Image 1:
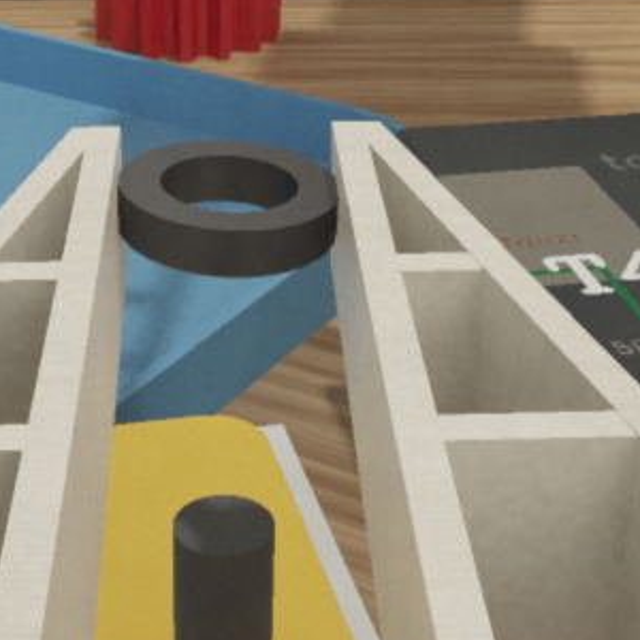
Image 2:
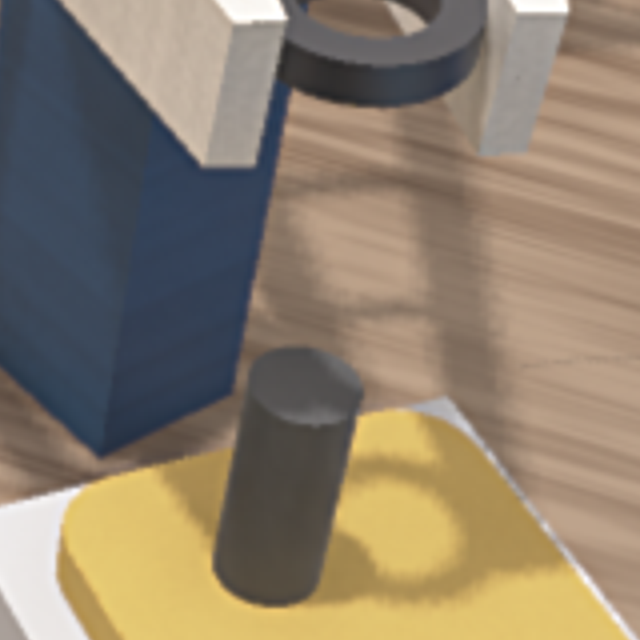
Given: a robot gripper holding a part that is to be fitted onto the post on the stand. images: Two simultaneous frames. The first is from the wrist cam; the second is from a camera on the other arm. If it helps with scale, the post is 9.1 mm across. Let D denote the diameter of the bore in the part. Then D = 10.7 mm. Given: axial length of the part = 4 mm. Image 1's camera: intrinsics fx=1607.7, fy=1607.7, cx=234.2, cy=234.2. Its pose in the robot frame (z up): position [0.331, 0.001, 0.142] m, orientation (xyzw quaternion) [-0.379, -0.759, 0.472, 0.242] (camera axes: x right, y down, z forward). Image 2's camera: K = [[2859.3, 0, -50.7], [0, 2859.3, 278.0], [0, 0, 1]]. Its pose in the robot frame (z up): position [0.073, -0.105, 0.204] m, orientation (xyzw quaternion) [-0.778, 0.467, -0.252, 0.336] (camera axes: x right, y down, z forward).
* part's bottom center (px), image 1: [226, 229]
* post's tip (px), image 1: [224, 524]
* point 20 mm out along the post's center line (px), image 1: [225, 326]
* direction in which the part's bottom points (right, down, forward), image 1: [-0.06, 0.90, 0.43]
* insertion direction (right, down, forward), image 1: [-0.01, 0.90, 0.44]
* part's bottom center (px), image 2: [359, 38]
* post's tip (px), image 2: [305, 384]
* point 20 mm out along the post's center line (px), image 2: [349, 184]
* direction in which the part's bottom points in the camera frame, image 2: [-0.03, 0.75, 0.66]
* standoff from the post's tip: 30.6 mm
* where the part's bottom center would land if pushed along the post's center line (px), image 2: [293, 354]
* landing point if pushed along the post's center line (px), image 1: [224, 548]
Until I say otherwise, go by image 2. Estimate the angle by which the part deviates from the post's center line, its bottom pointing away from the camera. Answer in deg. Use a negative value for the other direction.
1
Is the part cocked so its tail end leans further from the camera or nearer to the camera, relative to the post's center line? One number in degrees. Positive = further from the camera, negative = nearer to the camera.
-1
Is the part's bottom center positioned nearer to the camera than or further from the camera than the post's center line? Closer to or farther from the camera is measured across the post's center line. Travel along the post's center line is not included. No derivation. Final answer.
further
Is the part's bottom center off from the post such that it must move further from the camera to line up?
no
